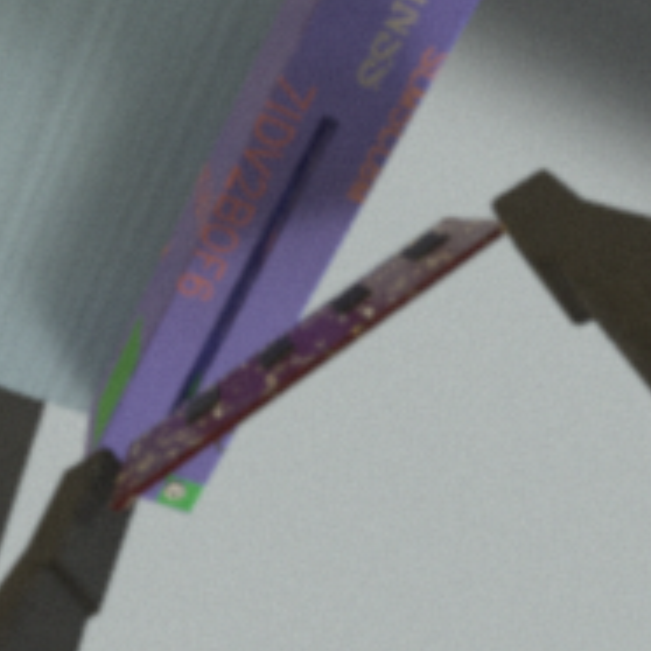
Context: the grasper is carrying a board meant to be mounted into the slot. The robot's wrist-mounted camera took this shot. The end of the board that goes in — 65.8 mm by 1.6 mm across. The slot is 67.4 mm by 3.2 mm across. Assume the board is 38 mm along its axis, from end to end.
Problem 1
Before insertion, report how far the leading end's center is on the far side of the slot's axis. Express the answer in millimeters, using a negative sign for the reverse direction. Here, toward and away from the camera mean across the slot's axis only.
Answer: +4.4

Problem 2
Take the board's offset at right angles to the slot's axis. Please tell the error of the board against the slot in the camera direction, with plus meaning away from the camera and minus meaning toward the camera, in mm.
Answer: +4.4 mm

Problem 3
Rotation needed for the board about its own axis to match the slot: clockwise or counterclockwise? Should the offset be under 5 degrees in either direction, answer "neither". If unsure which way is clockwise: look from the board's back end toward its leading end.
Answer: counterclockwise

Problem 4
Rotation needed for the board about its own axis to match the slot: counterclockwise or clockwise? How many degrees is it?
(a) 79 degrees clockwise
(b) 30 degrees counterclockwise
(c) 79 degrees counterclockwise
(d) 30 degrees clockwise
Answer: b

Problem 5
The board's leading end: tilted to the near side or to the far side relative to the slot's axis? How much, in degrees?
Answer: 22 degrees to the far side

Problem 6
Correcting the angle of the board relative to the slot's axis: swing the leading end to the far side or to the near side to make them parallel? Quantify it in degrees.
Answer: 22 degrees to the near side

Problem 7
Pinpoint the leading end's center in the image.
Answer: (289, 333)

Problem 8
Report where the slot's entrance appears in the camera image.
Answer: (243, 285)

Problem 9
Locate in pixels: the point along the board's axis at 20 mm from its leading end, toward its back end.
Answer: (299, 349)

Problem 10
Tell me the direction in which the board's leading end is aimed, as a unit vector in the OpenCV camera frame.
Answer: [-0.08, -0.14, 0.99]

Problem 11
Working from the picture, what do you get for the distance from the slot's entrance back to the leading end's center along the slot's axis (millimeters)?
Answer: 11.5

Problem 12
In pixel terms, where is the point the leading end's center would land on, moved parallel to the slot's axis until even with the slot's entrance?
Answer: (283, 302)

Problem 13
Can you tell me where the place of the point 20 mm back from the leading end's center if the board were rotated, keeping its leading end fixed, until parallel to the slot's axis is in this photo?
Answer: (300, 397)
